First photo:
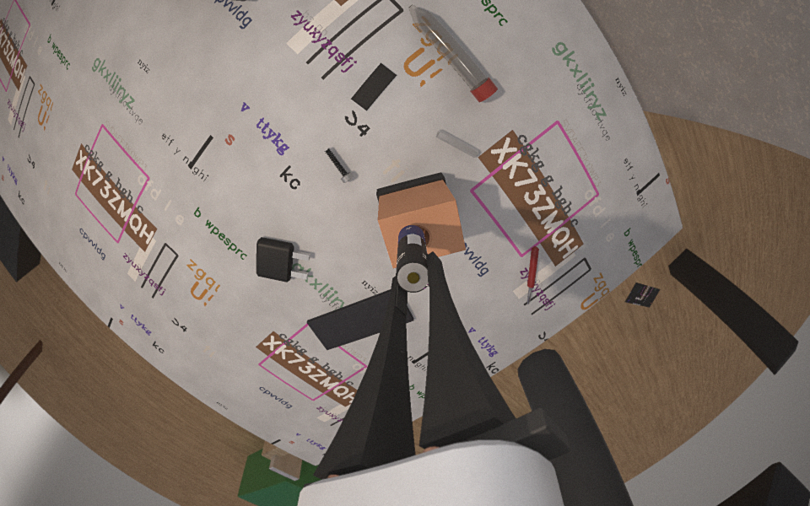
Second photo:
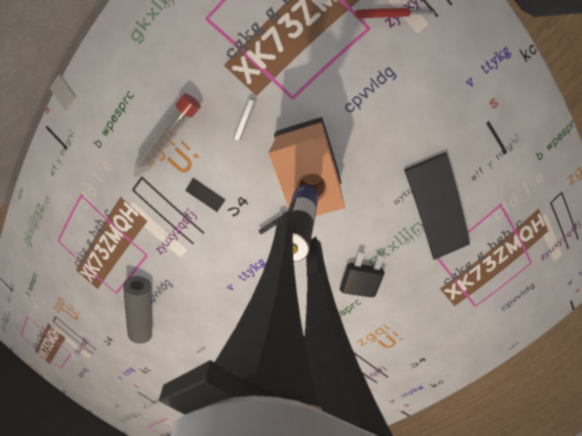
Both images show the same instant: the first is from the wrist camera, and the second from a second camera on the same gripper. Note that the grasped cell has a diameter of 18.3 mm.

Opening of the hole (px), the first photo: (416, 239)
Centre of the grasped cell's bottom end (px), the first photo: (411, 237)
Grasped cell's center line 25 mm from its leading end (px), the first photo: (412, 250)
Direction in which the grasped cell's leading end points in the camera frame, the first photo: [-0.01, -0.37, 0.93]
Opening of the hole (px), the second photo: (312, 187)
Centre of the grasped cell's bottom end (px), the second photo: (305, 196)
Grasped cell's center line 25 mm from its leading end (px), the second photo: (301, 213)
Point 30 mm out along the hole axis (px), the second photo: (312, 203)
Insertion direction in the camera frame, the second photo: [0.06, -0.43, 0.90]
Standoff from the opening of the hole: 7 mm
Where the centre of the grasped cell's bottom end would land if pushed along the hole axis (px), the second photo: (306, 193)
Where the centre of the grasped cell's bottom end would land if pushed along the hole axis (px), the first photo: (410, 233)
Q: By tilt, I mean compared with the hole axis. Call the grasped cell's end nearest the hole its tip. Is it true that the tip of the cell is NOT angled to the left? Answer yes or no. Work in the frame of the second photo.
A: yes
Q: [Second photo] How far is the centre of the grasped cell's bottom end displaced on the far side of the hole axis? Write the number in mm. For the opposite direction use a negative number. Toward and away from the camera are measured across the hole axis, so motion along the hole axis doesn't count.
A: 5
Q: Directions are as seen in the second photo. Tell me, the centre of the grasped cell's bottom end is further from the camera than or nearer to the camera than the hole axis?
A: Further
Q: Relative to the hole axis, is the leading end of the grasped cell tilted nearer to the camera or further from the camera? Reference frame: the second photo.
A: Nearer
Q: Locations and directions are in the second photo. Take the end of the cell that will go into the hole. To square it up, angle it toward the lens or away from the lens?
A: Away from the lens
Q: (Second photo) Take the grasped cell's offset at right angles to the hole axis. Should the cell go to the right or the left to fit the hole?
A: It should go to the right.
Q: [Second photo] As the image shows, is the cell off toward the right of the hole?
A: No
